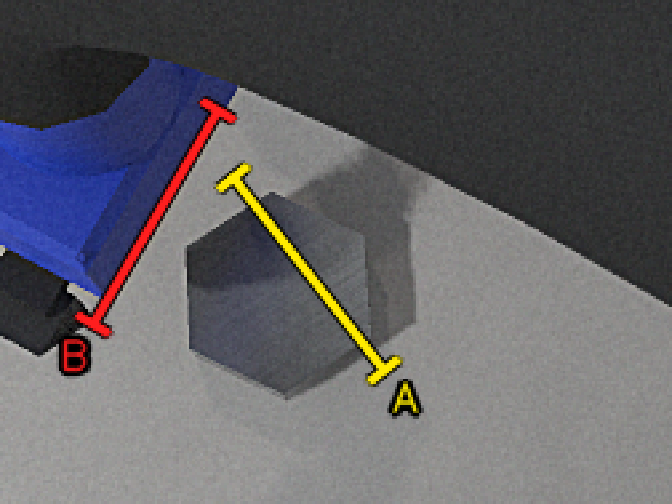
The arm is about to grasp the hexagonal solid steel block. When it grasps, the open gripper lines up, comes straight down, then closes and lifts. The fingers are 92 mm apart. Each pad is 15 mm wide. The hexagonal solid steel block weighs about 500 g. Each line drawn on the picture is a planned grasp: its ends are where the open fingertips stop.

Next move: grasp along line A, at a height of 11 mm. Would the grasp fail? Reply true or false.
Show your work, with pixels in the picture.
Open fingertips: (233, 177) and (384, 370)
Way in: clear.
The fingers overlap it by 7 mm from their tips.
Width at the pads: 65 mm
Once gripped, the pads press on it head-on.
Weight: about 500 g
Center of mass: (279, 296), 14 mm horizontally from the middle of where it's gripped
The pads can hold that.
Answer: false
